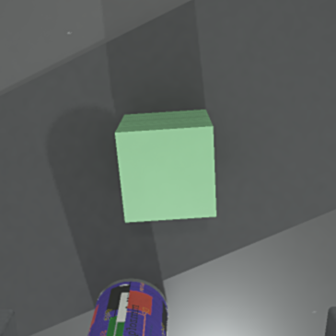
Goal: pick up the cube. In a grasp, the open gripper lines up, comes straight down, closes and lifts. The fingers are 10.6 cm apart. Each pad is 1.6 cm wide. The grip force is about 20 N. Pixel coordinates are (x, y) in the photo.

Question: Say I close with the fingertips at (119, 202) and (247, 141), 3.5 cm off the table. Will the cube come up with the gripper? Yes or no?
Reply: Yes
